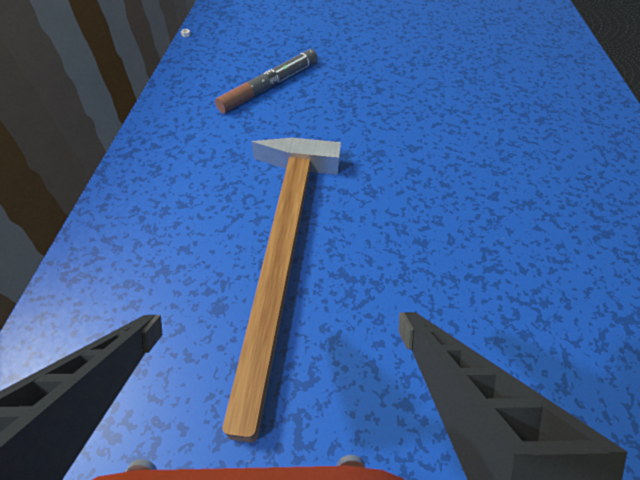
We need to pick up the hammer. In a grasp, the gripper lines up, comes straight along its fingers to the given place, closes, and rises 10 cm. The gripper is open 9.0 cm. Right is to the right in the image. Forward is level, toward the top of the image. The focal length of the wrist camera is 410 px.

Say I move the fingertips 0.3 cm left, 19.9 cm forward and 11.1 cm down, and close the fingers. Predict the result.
It's held firmly, and lifts cleanly.
